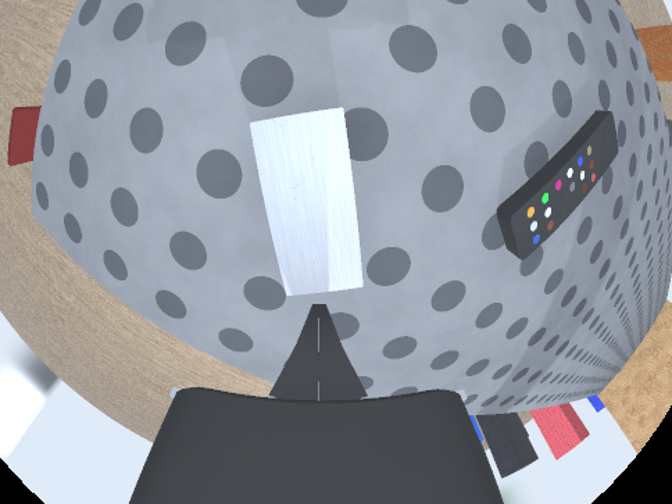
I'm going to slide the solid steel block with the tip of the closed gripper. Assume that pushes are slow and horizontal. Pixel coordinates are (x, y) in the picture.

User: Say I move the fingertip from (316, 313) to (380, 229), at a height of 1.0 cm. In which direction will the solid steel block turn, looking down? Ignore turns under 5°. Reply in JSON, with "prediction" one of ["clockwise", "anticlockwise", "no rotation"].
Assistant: {"prediction": "anticlockwise"}
